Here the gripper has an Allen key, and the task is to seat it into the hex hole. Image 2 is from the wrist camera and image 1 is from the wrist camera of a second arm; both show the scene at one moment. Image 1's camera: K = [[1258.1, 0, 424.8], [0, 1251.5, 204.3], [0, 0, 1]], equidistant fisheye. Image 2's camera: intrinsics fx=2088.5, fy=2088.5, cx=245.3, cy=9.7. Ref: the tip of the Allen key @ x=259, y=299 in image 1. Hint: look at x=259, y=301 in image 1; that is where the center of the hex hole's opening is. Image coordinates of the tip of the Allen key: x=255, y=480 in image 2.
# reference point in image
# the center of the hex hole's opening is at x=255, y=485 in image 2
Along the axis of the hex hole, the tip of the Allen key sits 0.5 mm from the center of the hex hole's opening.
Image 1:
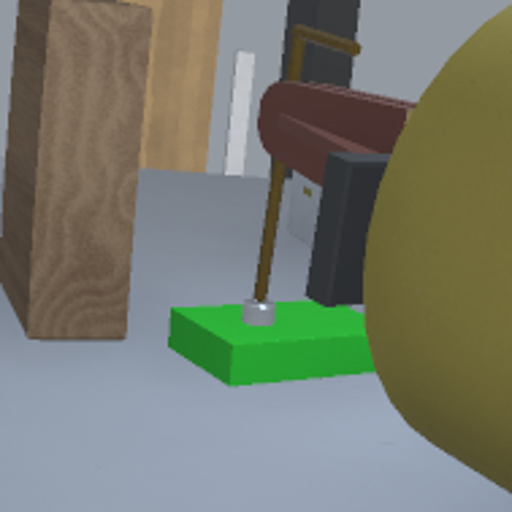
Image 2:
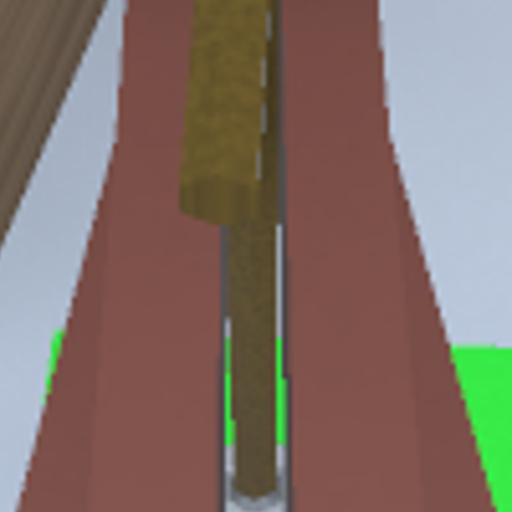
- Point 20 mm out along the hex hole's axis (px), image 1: x=268, y=214
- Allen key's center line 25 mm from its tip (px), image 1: x=275, y=191
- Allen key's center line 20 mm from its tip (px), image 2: x=253, y=307
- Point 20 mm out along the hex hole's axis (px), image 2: x=254, y=287
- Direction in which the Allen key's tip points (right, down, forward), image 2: [0.01, 0.64, 0.76]
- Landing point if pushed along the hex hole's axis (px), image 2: x=255, y=484
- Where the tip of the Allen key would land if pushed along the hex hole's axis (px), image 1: x=259, y=301

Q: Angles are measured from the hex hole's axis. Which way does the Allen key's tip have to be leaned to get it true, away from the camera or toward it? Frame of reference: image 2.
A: Toward

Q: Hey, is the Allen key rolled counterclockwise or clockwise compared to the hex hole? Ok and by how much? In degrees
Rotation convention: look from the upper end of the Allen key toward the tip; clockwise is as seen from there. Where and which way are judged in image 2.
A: Can't tell exactly from this view: probably between 10° clockwise and 18° counterclockwise. I'd look again from closer, or from another side.

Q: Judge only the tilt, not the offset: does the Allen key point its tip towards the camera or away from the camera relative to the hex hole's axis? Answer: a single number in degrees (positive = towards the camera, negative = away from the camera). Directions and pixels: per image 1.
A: -4

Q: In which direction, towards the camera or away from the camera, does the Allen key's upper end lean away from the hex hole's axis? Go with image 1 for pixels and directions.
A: Towards
